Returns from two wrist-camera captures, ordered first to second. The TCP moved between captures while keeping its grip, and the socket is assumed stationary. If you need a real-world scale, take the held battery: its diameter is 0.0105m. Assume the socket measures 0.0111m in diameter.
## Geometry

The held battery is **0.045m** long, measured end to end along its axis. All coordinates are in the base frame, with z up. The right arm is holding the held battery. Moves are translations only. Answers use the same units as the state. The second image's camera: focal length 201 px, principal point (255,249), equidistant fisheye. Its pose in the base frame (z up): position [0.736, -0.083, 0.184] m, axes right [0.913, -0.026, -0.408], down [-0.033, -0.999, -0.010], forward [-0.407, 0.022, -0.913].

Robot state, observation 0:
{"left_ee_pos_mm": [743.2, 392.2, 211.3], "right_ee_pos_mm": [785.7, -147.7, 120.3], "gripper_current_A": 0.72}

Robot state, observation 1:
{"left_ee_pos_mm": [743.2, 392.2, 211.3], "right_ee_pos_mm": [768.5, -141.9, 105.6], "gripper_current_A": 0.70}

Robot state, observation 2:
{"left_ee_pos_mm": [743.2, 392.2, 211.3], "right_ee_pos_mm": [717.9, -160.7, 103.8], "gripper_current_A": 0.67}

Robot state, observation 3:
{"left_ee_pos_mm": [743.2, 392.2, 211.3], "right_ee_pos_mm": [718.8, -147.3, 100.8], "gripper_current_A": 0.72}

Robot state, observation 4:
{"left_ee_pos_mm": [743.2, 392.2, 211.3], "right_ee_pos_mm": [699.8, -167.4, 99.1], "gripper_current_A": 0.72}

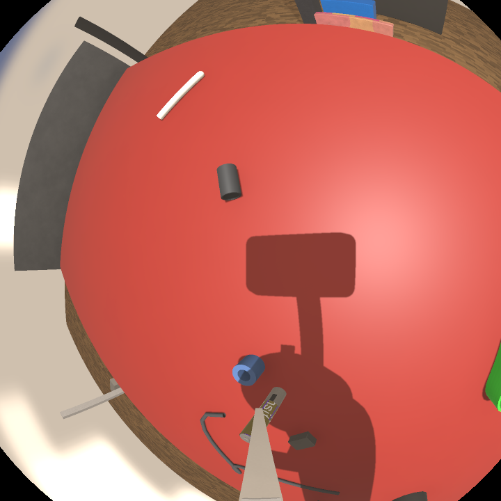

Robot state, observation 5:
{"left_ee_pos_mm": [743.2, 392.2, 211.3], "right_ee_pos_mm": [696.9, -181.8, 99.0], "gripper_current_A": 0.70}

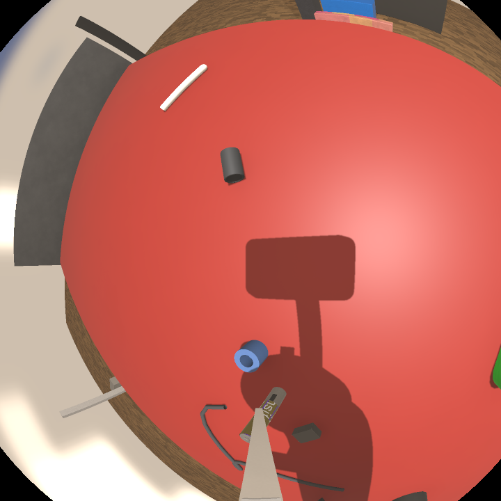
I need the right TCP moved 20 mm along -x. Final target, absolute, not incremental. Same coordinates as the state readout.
[676.9, -181.8, 99.0]
